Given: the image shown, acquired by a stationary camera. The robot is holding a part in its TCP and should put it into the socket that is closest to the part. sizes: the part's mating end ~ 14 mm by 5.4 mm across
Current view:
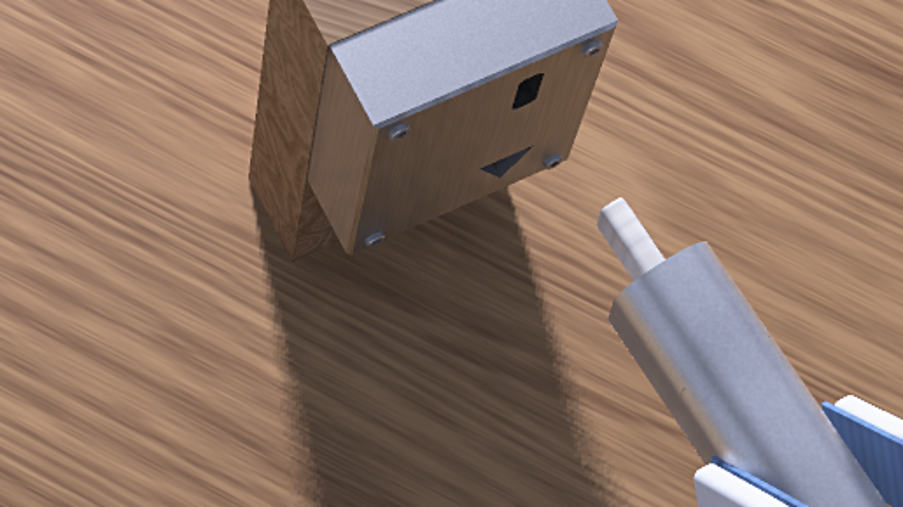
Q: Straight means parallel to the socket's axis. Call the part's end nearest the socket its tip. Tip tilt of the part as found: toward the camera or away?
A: As found, the tip is tilted 5° toward the camera.

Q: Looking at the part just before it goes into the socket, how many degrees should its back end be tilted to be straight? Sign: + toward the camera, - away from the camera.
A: +5°

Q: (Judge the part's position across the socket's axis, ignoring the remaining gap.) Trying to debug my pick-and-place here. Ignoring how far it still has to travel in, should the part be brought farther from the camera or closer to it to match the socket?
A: Closer

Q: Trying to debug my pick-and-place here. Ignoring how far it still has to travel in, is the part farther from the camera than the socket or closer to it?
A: Farther

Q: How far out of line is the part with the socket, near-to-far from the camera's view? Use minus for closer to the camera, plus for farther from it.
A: +8.2 mm

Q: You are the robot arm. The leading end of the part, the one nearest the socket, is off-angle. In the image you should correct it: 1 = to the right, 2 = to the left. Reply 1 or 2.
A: 1

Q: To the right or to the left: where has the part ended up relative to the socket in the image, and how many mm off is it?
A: To the right, 2.2 mm

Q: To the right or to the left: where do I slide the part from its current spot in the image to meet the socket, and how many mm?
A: To the left, 2.2 mm

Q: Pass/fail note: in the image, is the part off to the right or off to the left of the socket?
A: Off to the right
